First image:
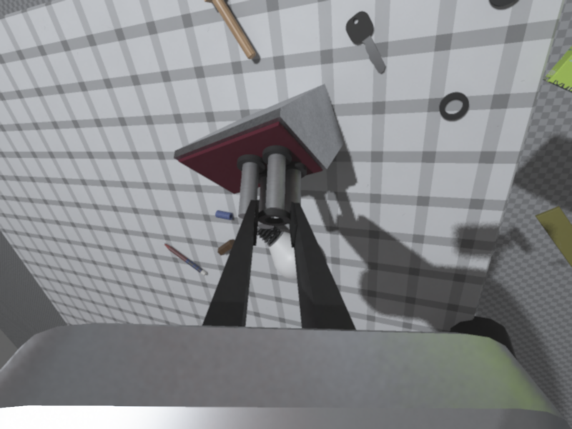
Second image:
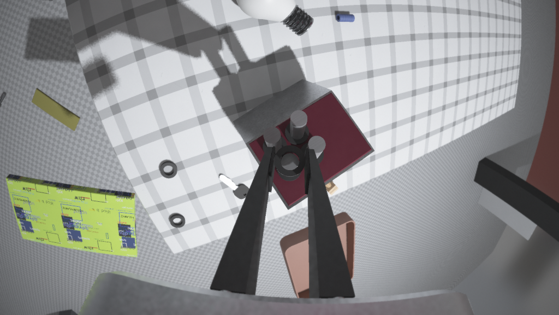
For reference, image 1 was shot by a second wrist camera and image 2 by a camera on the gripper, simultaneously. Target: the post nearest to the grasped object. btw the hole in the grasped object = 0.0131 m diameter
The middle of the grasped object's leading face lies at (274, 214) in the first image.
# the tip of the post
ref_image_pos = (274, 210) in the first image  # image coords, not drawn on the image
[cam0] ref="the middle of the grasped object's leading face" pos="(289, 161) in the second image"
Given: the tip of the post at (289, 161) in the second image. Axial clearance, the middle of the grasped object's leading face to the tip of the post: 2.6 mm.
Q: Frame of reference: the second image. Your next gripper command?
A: It's lined up and straight, so guide it straight on.

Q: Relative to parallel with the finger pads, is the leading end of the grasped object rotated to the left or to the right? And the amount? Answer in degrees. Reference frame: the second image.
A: Hard to tell from this view: somewhere between 6° left and 32° right. A closer look or another angle would help.
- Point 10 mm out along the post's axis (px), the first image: (274, 225)
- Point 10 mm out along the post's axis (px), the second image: (289, 159)
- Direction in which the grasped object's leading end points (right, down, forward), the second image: [0.01, 0.15, 0.99]
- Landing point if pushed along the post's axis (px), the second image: (289, 162)
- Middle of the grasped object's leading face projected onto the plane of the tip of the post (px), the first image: (274, 210)
